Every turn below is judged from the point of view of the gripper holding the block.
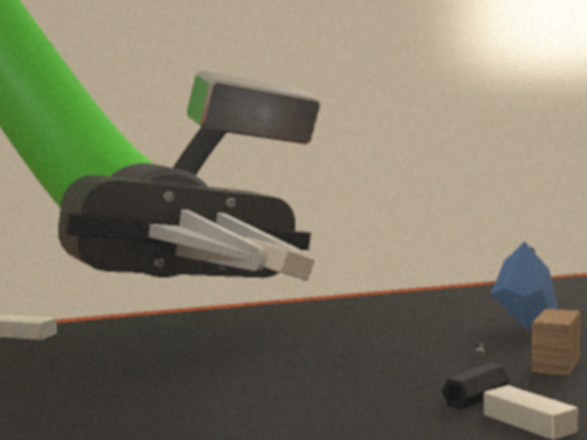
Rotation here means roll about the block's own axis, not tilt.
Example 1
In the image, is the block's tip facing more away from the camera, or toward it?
toward
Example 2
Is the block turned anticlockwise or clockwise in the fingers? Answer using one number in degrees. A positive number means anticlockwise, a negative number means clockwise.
13
